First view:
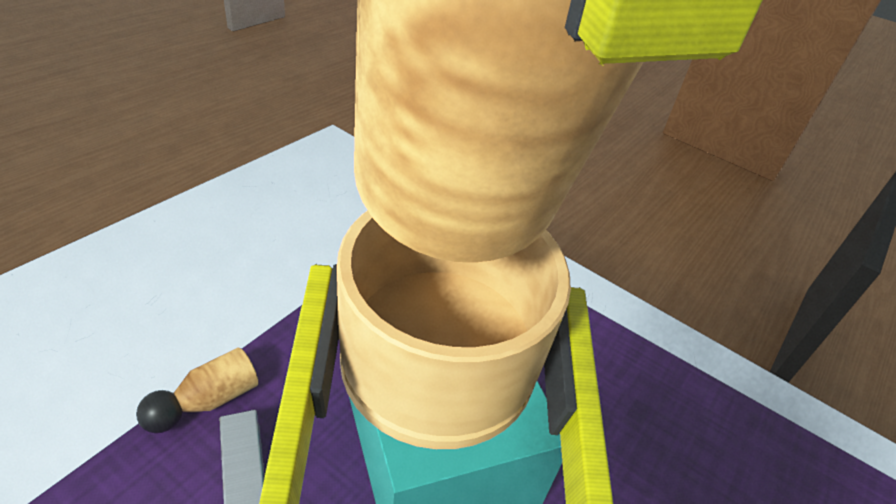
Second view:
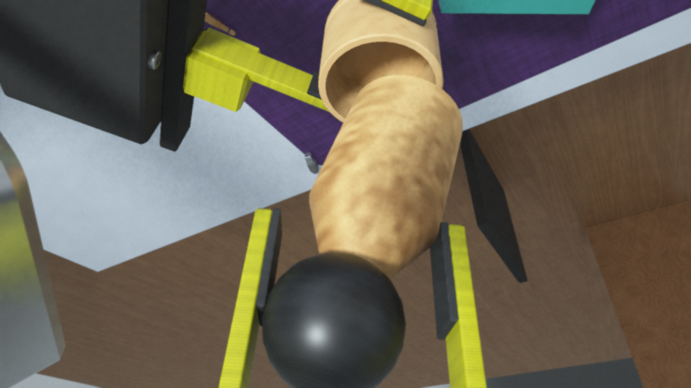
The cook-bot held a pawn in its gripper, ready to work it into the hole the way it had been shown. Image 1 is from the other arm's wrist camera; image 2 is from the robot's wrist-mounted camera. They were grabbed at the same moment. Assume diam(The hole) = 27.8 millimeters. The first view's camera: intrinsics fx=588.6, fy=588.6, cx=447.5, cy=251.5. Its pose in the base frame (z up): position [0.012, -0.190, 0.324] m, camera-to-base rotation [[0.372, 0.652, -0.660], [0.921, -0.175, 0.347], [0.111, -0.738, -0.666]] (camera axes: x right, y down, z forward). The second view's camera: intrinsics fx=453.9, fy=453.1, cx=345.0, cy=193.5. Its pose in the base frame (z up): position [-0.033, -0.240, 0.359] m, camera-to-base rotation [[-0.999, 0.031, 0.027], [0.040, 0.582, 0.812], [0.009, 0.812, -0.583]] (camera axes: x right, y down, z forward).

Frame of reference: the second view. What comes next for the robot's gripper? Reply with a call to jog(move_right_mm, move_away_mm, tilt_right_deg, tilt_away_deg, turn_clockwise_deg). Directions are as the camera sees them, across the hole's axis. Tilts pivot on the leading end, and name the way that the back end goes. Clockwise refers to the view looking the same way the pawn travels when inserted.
jog(-6.2, -2.1, 15, 4, 0)
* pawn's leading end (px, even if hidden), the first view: (458, 172)
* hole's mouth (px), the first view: (455, 261)
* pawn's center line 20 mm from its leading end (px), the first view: (492, 53)
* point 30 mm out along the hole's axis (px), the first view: (492, 50)
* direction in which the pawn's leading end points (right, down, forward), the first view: [-0.15, 0.48, 0.86]
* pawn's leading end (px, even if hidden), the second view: (406, 121)
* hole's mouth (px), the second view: (380, 89)
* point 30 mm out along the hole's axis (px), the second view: (379, 182)
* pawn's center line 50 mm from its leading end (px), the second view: (341, 303)
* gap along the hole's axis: 9.8 mm
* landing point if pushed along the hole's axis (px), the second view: (405, 94)
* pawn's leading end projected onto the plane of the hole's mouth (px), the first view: (450, 227)
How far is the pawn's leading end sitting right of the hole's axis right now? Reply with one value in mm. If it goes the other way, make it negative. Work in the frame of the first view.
-1.5
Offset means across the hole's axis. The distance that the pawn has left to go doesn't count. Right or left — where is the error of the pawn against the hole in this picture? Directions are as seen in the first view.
Left
